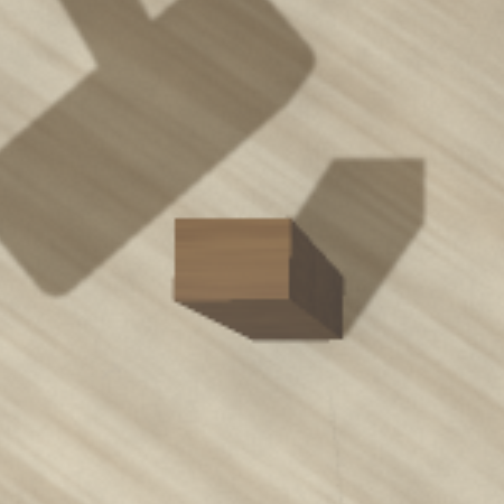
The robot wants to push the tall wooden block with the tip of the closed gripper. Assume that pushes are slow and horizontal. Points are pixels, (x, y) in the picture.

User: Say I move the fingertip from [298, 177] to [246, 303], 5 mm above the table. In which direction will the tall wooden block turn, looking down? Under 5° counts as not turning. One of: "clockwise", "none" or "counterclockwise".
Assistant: counterclockwise

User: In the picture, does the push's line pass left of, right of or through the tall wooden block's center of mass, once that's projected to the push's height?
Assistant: Left of it

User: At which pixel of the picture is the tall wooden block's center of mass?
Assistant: [269, 287]
